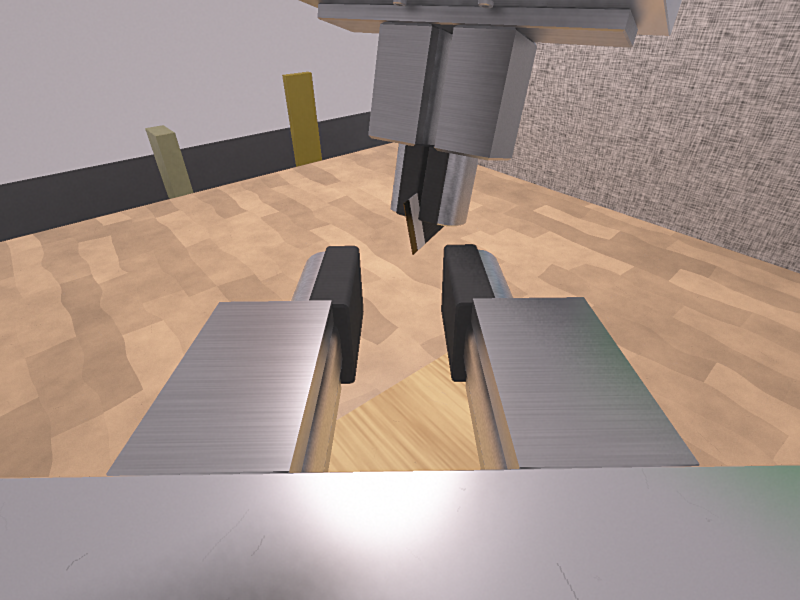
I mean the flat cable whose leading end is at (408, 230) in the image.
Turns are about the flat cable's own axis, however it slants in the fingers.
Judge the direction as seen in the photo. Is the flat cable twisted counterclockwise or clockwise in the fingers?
counterclockwise
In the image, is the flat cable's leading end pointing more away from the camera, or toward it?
toward
